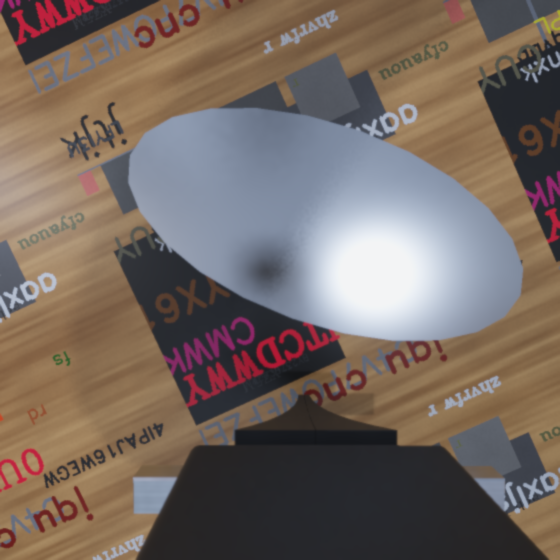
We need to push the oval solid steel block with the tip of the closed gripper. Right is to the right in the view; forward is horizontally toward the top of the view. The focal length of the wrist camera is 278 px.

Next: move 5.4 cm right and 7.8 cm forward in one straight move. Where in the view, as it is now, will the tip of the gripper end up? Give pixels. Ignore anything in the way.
(423, 237)

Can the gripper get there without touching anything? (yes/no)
no
